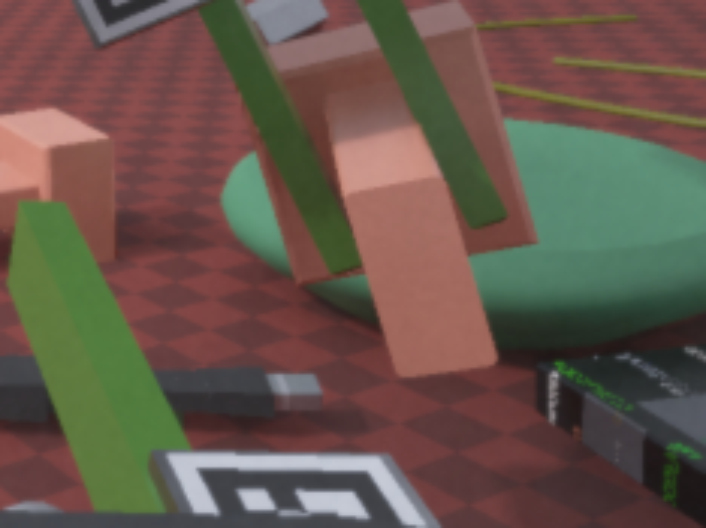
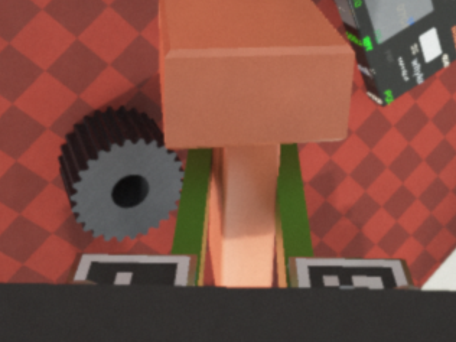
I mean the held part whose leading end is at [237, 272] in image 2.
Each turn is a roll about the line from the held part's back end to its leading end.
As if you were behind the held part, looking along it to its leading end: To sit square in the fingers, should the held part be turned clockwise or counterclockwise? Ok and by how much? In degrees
9° clockwise

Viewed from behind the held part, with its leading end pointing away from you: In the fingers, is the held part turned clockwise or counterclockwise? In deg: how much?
9° counterclockwise

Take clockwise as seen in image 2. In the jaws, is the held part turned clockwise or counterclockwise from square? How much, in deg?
9° counterclockwise
